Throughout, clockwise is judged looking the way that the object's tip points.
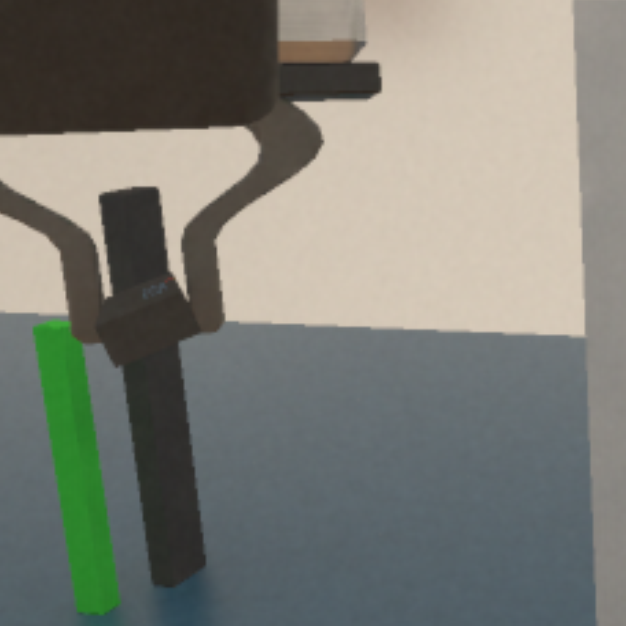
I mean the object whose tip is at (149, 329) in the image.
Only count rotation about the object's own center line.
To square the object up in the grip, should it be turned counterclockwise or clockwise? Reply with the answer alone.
counterclockwise

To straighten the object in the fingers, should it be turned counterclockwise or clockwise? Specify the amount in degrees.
18° counterclockwise
